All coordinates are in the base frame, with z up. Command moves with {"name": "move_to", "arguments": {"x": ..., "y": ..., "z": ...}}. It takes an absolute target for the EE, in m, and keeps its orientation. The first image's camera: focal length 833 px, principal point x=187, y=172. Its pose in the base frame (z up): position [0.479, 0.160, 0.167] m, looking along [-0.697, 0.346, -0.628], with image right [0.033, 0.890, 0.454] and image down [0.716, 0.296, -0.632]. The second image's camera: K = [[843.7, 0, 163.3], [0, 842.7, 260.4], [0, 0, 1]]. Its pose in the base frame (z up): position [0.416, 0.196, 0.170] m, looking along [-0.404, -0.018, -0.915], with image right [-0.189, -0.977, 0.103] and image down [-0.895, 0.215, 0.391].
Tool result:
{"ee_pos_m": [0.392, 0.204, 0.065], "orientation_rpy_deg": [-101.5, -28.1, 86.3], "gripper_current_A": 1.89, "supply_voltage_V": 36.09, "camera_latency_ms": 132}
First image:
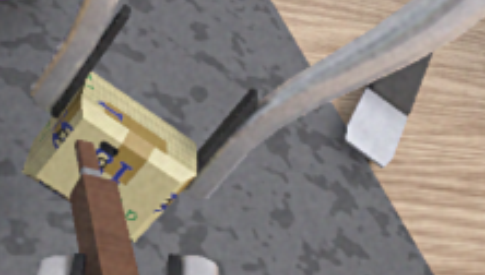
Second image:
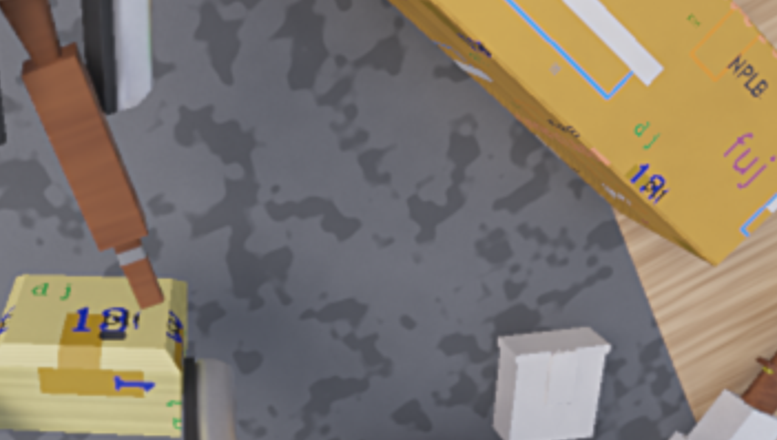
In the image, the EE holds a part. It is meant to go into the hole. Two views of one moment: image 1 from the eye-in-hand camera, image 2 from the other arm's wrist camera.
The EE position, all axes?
[0.392, 0.204, 0.065]

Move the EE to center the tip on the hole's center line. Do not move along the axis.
{"name": "move_to", "arguments": {"x": 0.394, "y": 0.210, "z": 0.062}}

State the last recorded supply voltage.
36.09 V
